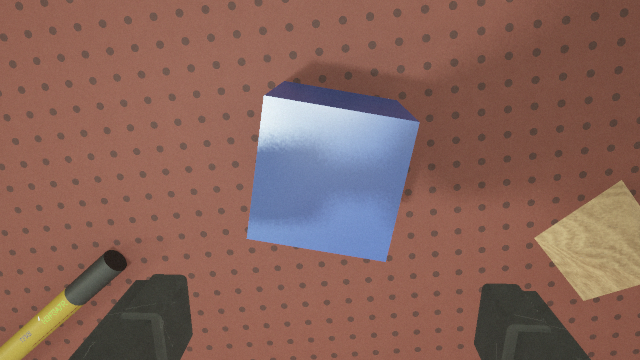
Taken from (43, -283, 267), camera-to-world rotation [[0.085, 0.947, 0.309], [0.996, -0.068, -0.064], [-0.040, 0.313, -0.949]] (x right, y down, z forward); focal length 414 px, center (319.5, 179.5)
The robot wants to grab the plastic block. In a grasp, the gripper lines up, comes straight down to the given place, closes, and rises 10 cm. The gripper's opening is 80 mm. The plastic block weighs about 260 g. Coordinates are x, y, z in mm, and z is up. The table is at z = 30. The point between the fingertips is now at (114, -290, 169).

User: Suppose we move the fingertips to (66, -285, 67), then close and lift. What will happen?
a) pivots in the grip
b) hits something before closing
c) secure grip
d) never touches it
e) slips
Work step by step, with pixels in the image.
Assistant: Open fingertips: (252, 92) and (420, 94)
Their height above the table: 37 mm
Way in: clear.
The fingers overlap it by 31 mm from their tips.
Width at the pads: 64 mm
Once gripped, the pads press on it head-on.
Weight: about 260 g
Center of mass: (329, 162), 32 mm horizontally from the middle of where it's gripped
The pads can hold that.
Answer: c

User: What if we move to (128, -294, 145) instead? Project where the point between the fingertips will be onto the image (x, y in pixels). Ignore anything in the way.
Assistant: (324, 305)

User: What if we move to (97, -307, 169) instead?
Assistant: (261, 261)

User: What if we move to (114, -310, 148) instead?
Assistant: (272, 275)
